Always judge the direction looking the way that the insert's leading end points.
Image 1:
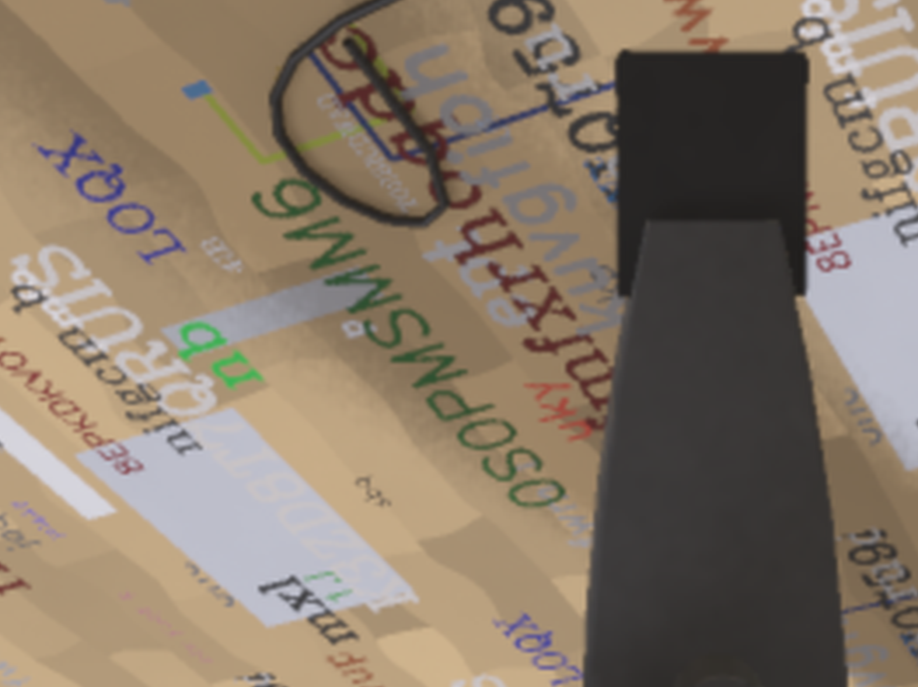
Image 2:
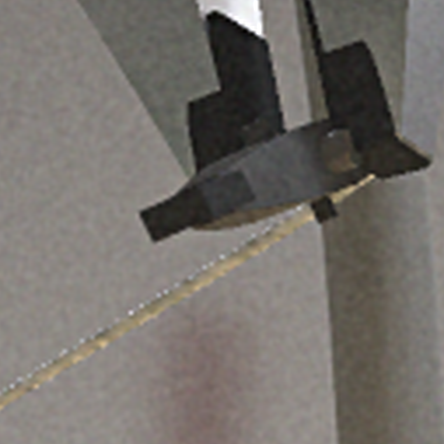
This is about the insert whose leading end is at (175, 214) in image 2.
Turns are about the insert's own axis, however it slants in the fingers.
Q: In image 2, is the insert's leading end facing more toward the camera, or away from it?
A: Toward

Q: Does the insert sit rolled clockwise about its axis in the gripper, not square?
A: Yes
